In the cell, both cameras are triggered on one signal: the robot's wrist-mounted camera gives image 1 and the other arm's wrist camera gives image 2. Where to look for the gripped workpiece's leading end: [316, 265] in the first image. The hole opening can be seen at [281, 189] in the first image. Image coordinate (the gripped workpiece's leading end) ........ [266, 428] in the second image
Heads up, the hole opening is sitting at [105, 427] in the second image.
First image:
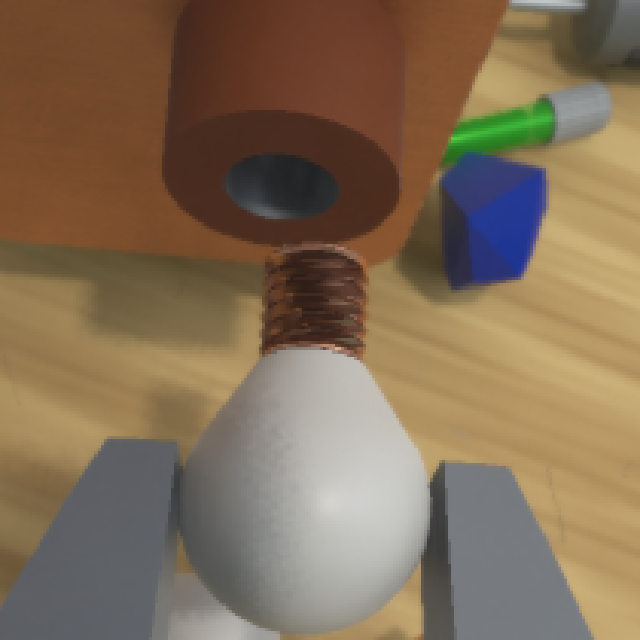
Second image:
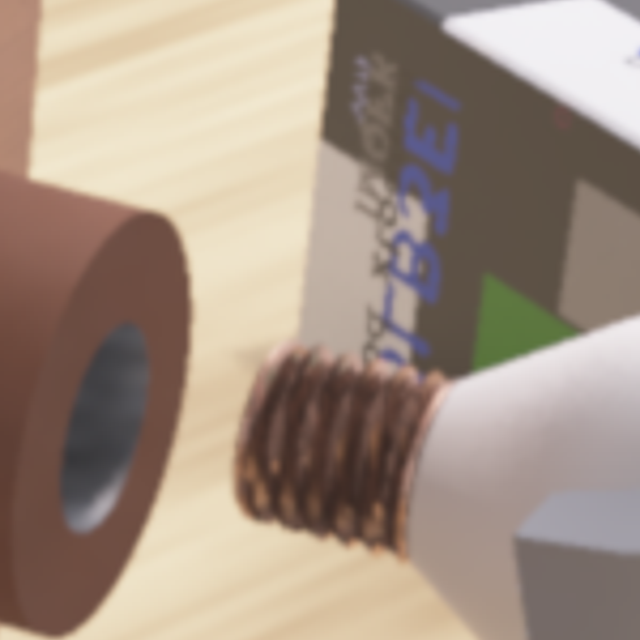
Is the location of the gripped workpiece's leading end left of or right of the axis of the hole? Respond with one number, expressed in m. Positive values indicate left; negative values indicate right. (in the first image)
-0.0045
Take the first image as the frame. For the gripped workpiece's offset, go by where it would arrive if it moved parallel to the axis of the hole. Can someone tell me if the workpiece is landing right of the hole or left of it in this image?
It's landing right of it.
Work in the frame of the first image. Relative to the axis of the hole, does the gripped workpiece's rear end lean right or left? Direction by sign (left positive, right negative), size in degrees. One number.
0
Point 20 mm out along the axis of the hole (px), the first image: [270, 356]
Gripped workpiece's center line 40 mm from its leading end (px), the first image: [298, 625]
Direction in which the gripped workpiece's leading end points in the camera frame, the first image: [0.05, -0.99, 0.15]
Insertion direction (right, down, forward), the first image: [0.06, -0.99, 0.15]
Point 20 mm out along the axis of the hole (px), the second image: [398, 508]
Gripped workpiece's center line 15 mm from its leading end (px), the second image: [488, 487]
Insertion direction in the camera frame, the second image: [-0.91, -0.31, 0.27]
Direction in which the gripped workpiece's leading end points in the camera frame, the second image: [-0.92, -0.30, 0.26]
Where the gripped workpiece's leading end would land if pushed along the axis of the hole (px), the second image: [134, 392]
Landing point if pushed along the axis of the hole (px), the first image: [321, 190]
